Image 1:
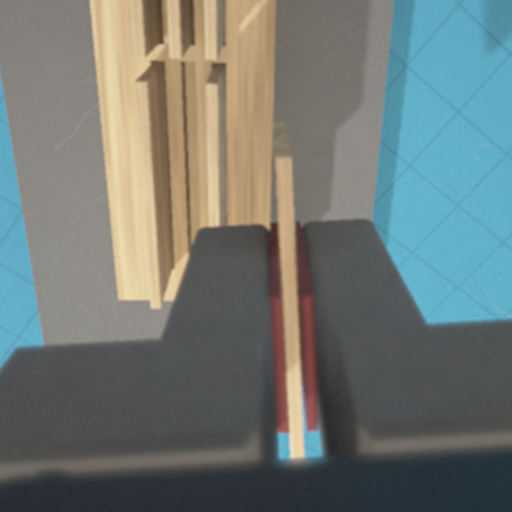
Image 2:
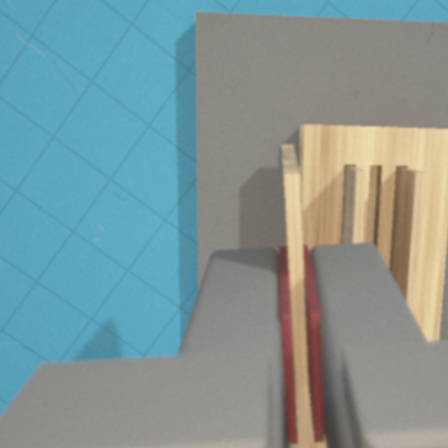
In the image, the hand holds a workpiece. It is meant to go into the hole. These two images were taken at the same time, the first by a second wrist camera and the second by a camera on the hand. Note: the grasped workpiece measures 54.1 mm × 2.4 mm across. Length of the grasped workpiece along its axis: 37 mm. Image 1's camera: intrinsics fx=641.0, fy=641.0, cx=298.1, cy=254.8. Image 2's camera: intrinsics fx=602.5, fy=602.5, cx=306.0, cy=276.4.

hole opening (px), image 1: (192, 173)
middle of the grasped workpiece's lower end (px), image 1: (284, 247)
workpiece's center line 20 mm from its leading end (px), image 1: (287, 282)
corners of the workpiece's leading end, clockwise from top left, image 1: (272, 122), (284, 122), (295, 357), (285, 358)
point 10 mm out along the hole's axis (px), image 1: (187, 186)
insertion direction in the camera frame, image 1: [-0.04, -0.44, 0.90]
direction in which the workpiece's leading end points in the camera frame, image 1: [-0.05, -0.34, 0.94]
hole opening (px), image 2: (370, 263)
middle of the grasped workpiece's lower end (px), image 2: (293, 263)
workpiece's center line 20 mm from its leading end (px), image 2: (296, 295)
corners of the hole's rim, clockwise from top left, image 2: (369, 164), (382, 165), (371, 354), (359, 354)
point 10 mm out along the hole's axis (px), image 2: (376, 270)
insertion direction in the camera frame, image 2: [-0.05, -0.23, 0.97]
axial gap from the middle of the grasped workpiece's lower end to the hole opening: 30.8 mm
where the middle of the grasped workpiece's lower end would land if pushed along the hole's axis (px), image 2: (289, 241)
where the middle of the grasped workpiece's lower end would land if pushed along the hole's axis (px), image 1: (282, 197)

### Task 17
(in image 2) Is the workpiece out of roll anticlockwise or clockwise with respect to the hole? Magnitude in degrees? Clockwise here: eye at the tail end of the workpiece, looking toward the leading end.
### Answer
4.3 degrees anticlockwise

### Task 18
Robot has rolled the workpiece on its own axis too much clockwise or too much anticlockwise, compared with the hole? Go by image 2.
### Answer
anticlockwise

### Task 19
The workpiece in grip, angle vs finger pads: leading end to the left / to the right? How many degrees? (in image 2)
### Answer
0.0 degrees

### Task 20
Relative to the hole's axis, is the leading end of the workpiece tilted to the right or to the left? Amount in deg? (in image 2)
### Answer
0.3 degrees right

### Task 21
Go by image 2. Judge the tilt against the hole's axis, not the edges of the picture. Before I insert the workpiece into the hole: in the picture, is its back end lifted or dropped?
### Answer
Dropped

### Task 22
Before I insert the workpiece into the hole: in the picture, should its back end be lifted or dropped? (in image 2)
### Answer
Lifted

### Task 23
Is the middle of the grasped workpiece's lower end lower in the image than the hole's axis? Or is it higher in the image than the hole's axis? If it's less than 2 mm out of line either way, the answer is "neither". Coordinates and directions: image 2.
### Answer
higher

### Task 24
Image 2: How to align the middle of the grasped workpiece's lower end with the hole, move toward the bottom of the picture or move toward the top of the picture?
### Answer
down
